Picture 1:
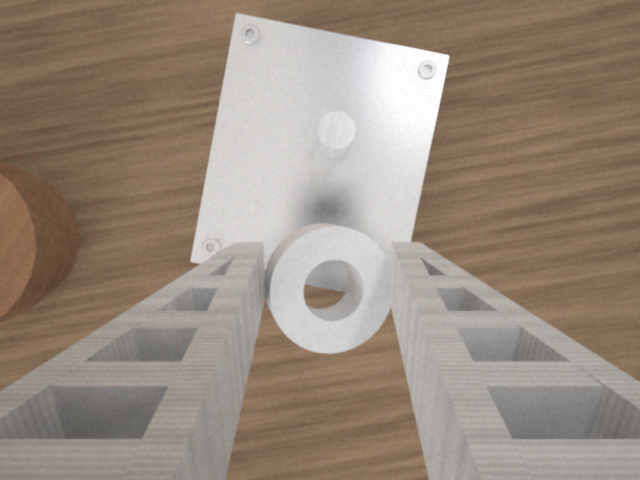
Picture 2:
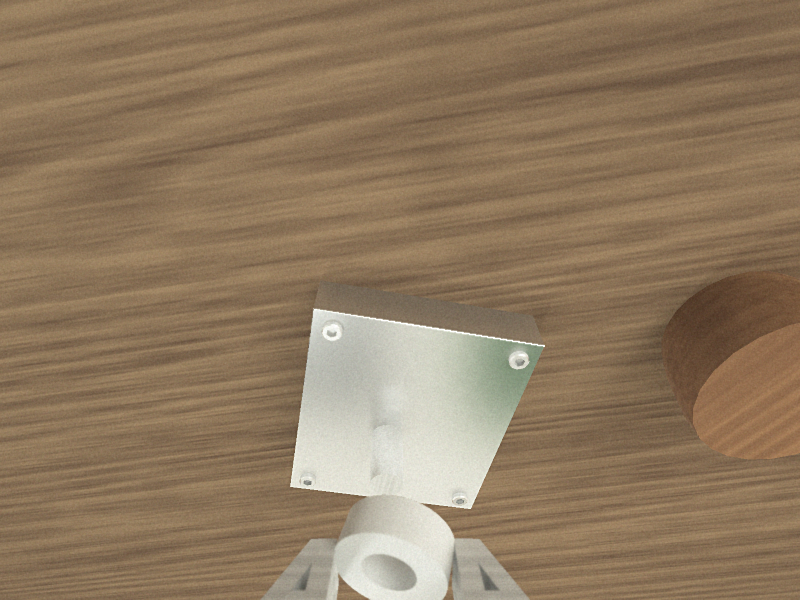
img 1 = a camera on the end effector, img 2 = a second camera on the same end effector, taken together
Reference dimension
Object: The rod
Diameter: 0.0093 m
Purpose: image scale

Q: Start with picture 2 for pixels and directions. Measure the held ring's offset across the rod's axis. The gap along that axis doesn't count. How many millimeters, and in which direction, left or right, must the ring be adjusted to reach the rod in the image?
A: 3.1 mm, left
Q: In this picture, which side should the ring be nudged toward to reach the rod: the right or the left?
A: It should be nudged toward the left.
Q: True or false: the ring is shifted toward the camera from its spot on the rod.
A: True
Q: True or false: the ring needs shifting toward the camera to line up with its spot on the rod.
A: False
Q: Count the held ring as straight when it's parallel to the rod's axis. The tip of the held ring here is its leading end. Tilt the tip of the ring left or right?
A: Left
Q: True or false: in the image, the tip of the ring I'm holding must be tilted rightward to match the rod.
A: False
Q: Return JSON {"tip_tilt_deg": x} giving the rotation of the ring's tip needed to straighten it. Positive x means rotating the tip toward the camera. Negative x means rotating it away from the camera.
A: {"tip_tilt_deg": 3}
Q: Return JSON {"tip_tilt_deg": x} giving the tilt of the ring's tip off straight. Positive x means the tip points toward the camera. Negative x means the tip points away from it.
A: {"tip_tilt_deg": -3}
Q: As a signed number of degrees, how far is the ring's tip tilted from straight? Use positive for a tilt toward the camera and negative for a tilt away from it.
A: -3°
